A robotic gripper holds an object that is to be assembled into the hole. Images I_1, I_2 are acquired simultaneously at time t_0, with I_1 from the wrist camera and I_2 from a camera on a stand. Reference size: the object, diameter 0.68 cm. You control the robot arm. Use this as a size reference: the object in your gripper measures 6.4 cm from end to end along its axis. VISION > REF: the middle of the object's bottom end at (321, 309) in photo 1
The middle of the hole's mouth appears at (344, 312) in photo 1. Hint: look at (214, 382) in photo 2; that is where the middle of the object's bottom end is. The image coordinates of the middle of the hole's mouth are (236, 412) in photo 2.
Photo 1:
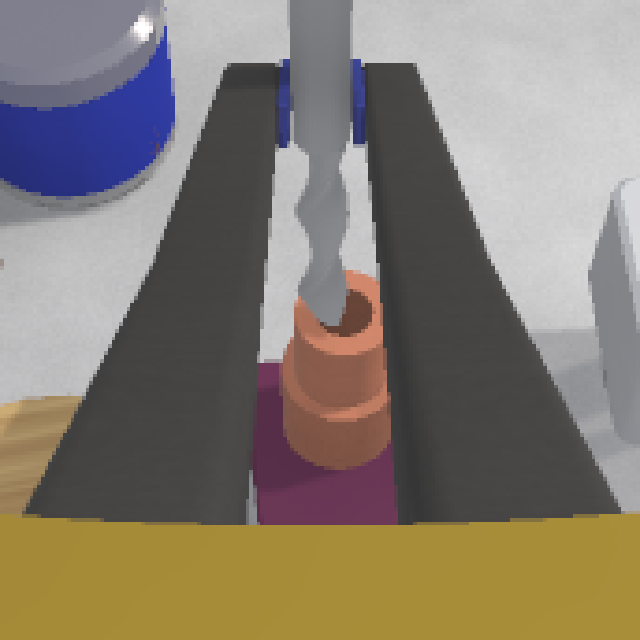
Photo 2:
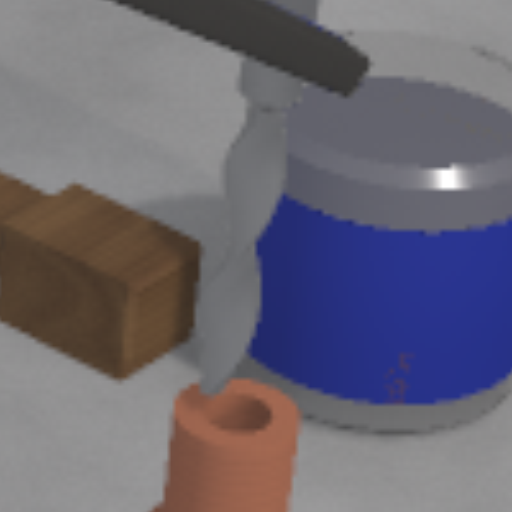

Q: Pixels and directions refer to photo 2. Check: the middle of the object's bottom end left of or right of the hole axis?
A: left
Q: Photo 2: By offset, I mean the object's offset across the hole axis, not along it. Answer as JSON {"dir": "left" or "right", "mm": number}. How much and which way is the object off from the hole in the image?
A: {"dir": "left", "mm": 2.8}
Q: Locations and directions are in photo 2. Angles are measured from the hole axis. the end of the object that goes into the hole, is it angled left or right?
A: left
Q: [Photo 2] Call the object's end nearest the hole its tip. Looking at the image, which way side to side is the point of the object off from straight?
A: Left
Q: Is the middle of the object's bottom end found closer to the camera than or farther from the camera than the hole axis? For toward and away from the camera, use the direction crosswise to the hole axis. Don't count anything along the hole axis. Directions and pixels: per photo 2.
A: farther
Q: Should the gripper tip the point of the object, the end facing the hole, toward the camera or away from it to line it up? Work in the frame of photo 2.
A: Away from it
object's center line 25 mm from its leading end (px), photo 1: (321, 194)
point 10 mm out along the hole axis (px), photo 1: (346, 275)
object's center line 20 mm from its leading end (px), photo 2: (244, 223)
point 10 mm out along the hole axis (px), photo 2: (245, 337)
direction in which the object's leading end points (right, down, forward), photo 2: [-0.08, 0.88, 0.47]
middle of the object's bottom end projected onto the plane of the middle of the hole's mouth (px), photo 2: (212, 400)
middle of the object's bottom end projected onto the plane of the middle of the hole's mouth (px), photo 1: (321, 318)
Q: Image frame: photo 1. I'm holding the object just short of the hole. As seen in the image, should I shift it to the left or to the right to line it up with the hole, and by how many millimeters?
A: To the right, 3.1 mm
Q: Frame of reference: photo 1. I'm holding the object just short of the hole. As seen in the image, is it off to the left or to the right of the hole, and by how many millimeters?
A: To the left, 3.1 mm
